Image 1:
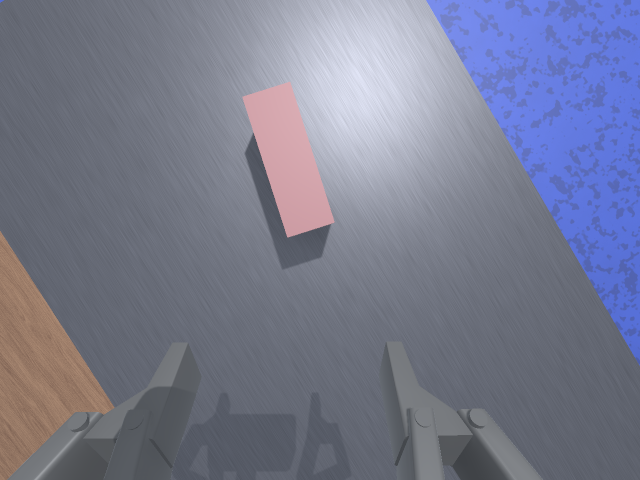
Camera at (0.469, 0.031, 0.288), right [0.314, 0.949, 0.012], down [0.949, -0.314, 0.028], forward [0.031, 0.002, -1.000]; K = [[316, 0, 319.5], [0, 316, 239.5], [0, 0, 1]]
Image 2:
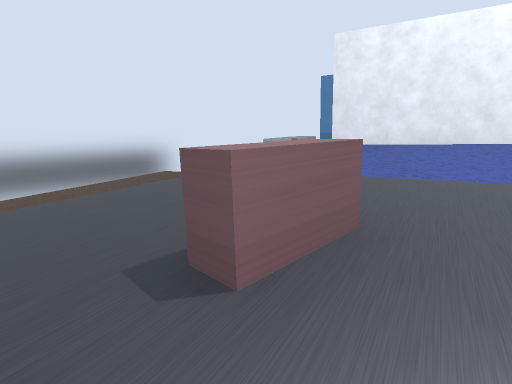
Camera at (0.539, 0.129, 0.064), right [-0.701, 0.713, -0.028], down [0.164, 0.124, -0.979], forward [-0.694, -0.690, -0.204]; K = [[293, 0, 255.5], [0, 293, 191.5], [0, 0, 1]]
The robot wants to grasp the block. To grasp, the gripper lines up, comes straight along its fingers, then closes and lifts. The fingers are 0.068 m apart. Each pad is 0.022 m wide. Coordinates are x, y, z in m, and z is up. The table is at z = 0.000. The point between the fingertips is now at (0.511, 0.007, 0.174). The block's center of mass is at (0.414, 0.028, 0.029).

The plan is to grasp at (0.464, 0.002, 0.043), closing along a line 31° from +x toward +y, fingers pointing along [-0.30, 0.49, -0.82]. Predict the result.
It slips out as the fingers close.
